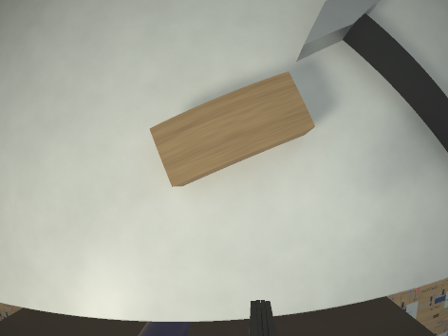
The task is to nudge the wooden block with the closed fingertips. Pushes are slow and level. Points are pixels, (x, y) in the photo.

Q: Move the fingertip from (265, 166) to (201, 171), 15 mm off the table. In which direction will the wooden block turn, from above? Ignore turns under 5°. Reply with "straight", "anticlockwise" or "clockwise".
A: clockwise

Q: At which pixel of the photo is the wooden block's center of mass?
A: (232, 130)

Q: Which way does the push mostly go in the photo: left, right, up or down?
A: left
